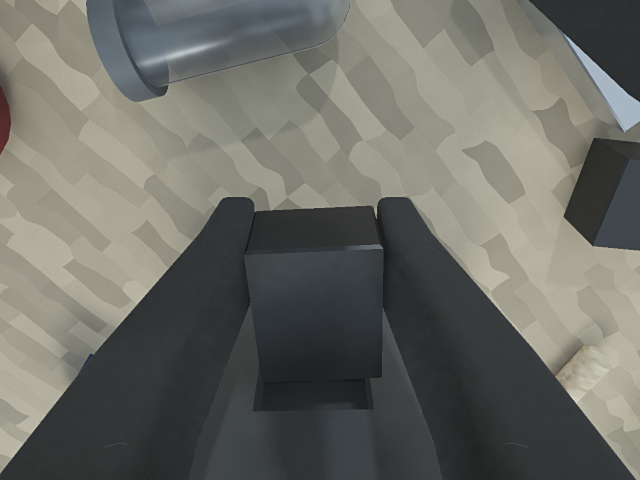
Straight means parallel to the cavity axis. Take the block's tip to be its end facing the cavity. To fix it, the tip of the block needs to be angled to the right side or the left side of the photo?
It needs to be angled to the left side.
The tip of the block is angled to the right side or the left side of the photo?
It is angled to the right side.
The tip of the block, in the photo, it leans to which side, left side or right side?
right
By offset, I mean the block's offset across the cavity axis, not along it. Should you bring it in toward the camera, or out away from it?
Out away from it
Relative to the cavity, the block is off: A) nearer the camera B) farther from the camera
A
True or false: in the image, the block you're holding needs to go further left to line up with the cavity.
True
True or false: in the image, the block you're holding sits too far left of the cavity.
False
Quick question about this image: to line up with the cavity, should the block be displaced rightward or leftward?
It should be displaced leftward.
